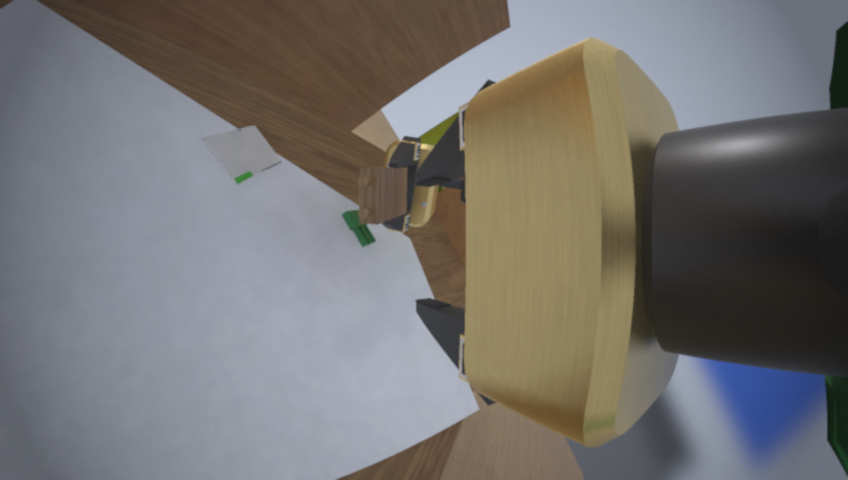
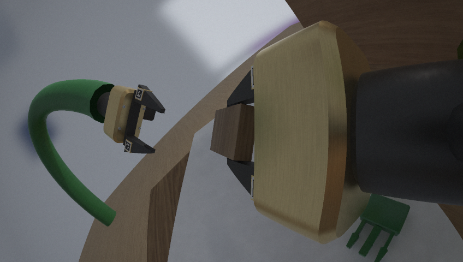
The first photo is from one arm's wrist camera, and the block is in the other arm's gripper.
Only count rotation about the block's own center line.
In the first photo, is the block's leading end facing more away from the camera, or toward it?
Toward

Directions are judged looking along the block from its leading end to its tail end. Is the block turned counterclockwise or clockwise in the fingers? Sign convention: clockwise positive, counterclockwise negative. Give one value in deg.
-8.0
